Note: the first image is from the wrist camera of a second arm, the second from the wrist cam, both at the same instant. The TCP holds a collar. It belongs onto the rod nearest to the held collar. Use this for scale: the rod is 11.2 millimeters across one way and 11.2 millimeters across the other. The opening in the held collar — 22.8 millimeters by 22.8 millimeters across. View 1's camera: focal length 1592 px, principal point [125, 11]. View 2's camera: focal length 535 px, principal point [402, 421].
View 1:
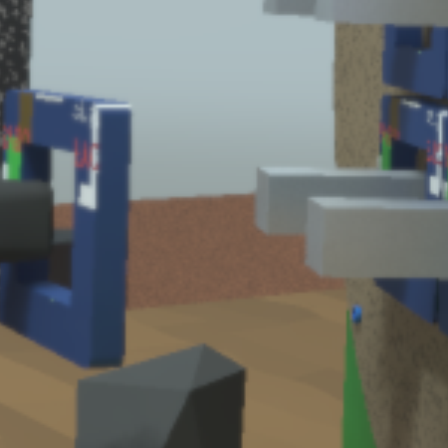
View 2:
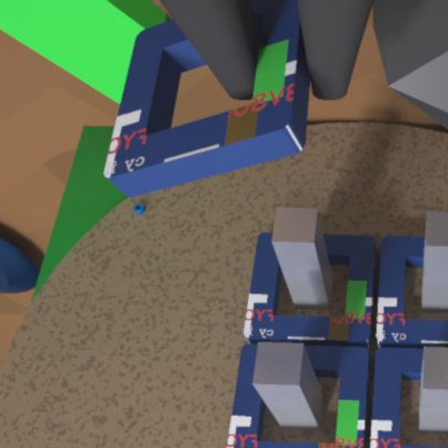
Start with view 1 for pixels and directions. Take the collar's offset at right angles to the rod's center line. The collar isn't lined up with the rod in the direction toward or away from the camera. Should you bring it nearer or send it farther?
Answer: Farther
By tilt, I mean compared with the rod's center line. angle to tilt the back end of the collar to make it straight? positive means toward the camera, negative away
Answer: -17°
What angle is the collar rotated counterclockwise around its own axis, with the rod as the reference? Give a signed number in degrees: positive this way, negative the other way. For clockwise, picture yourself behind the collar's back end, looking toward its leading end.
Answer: 2
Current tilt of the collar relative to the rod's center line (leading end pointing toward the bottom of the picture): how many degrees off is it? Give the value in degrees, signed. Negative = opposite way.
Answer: -2
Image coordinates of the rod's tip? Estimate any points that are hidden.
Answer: [314, 236]
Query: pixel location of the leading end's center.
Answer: [77, 219]
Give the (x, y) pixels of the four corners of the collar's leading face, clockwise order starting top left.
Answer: [36, 89], [133, 102], [125, 369], [29, 321]
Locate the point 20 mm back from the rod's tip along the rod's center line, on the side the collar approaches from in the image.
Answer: [194, 234]
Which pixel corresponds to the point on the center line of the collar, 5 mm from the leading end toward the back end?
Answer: [47, 220]
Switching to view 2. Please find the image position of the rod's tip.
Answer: [294, 224]
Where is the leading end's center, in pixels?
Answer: [222, 99]
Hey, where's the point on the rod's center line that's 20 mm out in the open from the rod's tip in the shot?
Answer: [278, 166]
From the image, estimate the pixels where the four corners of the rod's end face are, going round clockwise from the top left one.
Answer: [276, 207], [317, 208], [314, 242], [271, 241]
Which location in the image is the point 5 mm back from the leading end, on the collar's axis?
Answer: [206, 76]
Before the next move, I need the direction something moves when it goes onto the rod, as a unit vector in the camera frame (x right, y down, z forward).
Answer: [0.00, 0.33, 0.94]
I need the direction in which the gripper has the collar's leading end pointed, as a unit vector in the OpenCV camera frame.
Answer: [0.29, 0.32, 0.90]
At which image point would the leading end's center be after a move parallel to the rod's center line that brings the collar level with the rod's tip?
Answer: [269, 233]
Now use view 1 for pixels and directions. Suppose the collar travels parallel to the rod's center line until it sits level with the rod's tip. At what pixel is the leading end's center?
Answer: [325, 224]
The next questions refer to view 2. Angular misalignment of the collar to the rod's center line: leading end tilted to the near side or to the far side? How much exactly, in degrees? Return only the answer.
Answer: 6 degrees to the near side
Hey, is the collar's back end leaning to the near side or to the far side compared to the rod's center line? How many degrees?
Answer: 6 degrees to the far side
